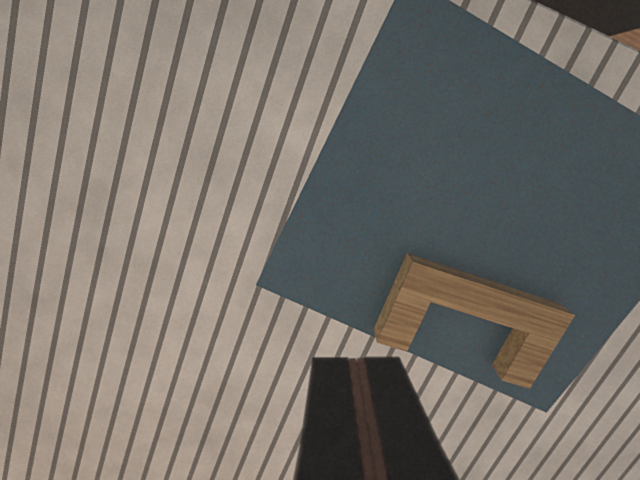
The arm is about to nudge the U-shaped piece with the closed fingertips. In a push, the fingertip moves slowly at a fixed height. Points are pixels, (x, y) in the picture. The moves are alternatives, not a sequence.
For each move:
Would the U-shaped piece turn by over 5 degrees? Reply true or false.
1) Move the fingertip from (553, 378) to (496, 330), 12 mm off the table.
false
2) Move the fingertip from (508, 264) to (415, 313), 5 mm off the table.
true
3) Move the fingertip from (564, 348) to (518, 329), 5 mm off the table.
false
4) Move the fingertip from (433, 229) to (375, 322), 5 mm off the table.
true
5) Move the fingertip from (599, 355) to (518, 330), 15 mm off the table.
false
